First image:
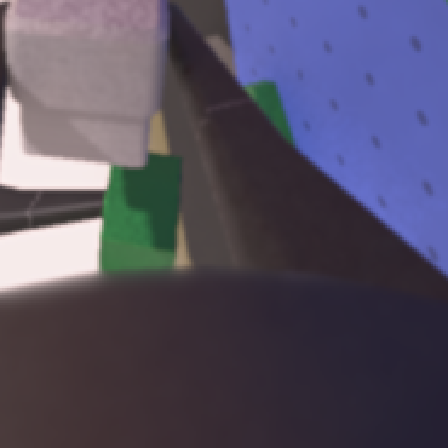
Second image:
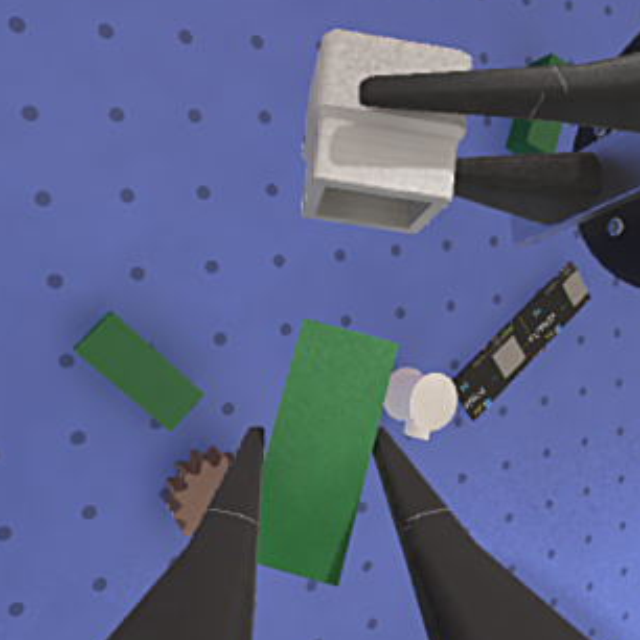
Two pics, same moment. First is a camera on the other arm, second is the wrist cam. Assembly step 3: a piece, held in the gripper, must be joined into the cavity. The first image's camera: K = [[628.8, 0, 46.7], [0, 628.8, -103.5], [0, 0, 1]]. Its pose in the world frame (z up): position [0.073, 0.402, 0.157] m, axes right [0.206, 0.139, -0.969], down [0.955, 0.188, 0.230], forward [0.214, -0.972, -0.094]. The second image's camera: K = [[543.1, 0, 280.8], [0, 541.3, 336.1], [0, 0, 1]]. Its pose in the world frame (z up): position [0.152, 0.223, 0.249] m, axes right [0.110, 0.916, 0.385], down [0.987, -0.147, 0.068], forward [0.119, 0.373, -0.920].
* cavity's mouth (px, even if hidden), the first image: (89, 101)
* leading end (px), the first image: (142, 195)
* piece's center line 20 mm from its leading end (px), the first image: (138, 238)
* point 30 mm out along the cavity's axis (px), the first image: (87, 198)
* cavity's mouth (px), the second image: (369, 209)
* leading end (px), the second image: (346, 335)
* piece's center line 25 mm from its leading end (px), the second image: (319, 440)
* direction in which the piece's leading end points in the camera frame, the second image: [0.27, -0.95, 0.13]
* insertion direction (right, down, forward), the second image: [0.13, -0.98, 0.13]
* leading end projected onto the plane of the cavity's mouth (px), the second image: (358, 227)
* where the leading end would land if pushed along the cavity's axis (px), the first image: (150, 108)
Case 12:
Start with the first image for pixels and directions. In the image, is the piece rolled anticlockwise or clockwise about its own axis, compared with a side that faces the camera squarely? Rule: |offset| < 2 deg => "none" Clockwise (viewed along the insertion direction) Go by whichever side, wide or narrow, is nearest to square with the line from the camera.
none
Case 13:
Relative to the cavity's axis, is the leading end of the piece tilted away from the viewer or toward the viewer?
toward
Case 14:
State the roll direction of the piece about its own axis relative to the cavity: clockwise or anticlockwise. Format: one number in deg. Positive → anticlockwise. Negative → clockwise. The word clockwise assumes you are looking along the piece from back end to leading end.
4
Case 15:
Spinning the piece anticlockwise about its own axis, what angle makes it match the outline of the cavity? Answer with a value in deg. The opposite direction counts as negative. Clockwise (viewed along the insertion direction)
-4
